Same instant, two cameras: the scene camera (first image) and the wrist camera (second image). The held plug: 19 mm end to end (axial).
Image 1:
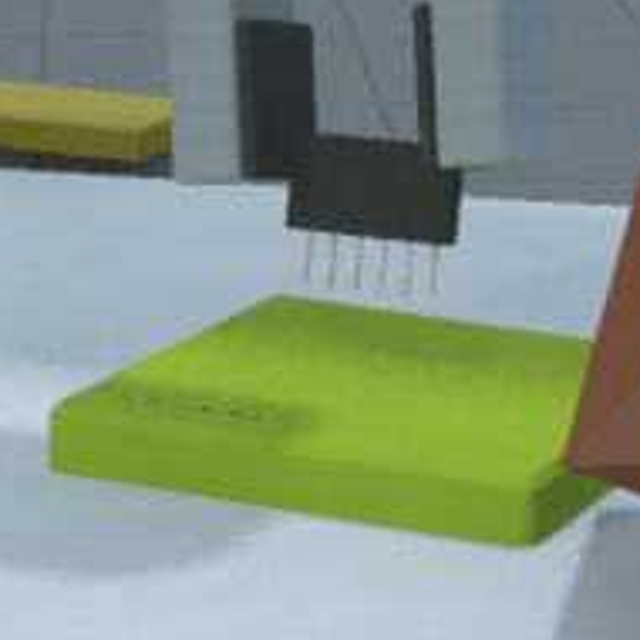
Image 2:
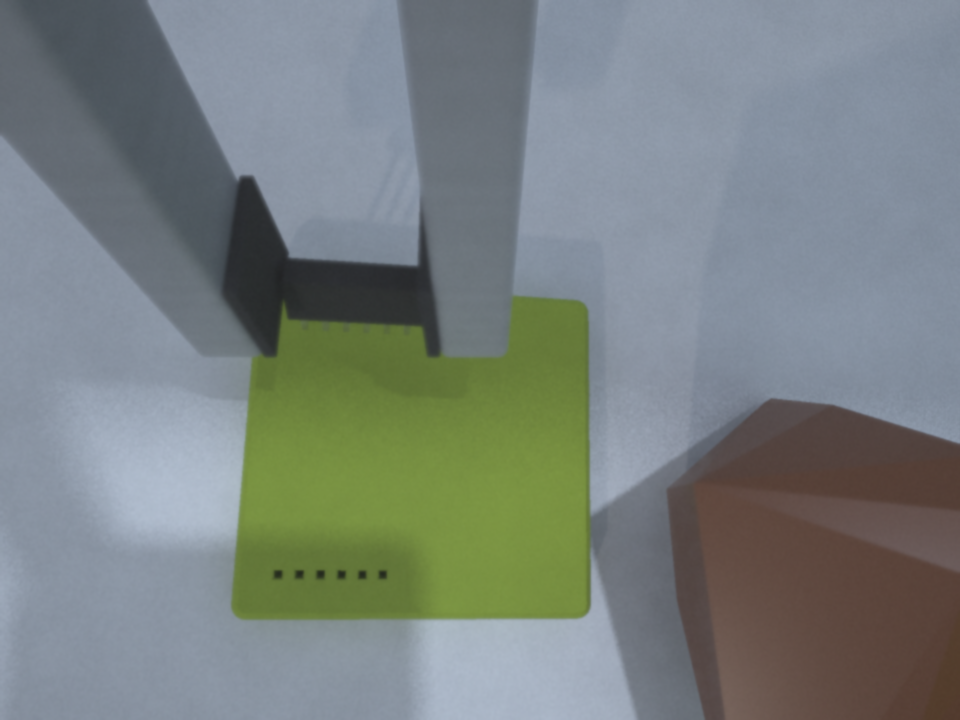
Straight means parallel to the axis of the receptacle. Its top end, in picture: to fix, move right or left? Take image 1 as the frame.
left

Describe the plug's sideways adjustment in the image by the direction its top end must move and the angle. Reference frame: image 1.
Left, 4.3°

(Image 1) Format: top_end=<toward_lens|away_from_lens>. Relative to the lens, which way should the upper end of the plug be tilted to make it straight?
top_end=toward_lens

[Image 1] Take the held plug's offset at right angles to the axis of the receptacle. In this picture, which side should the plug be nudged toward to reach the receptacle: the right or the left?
It should be nudged toward the left.

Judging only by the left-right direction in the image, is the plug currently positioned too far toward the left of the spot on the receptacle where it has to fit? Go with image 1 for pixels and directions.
No

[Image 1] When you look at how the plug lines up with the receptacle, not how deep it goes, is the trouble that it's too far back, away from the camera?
Yes

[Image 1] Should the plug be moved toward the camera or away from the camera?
toward the camera
